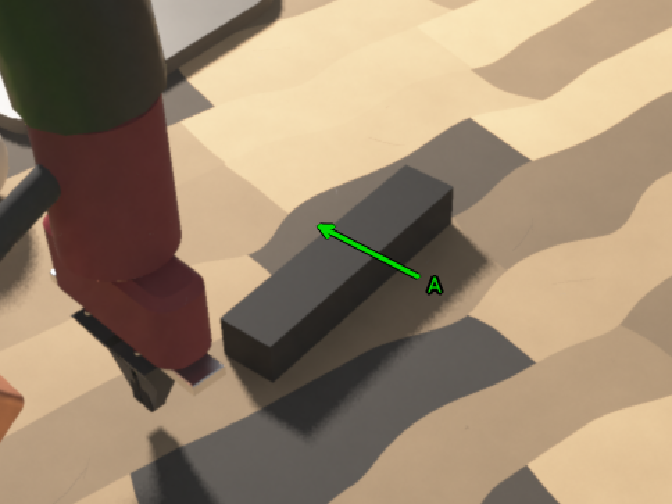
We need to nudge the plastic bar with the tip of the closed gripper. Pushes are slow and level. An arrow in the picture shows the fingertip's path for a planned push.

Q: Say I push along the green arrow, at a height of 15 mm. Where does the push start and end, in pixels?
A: From (417, 276) to (320, 226)

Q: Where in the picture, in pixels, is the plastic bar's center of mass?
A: (343, 267)

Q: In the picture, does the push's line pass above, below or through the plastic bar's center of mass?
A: Above it

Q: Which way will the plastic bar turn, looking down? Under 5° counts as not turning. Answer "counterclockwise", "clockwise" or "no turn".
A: counterclockwise
